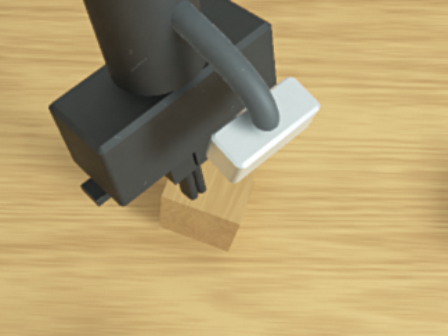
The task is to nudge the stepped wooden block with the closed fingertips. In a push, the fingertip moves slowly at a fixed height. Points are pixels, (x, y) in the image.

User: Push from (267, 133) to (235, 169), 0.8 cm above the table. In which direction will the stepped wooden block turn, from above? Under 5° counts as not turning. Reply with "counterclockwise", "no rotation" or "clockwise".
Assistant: no rotation
